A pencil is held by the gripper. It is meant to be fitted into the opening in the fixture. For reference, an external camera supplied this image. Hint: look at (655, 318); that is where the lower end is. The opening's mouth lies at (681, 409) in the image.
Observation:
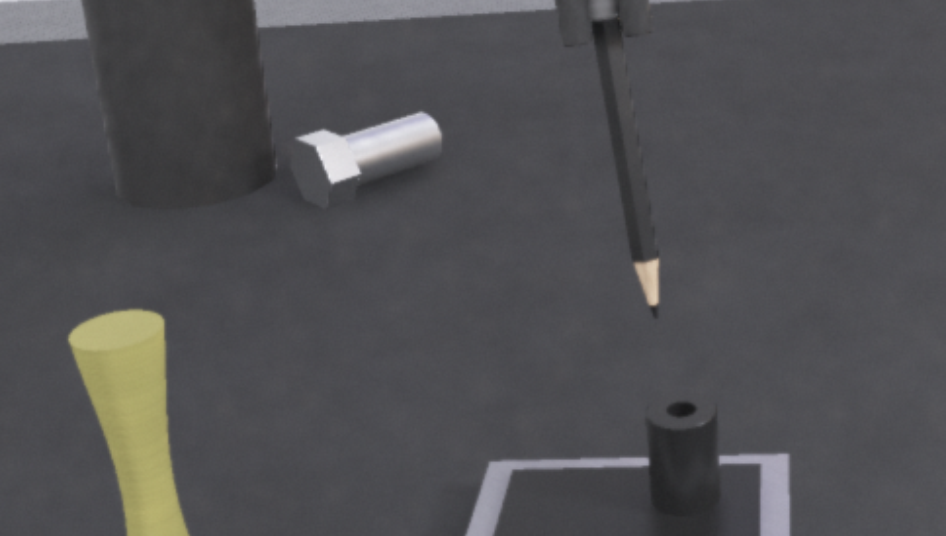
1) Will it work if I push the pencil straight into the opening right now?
Not yet. Swing the pencil's rear end 6° right and 9° to the near side, pivoting on its lower end. Move the pencil 6.2 mm right and 0.7 mm to the far side. Then slide it straight in.
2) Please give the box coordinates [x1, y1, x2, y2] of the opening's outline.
[666, 401, 696, 417]
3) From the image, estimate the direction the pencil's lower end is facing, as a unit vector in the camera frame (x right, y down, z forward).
[0.14, 0.97, 0.21]
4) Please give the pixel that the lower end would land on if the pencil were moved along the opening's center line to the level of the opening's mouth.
(661, 411)
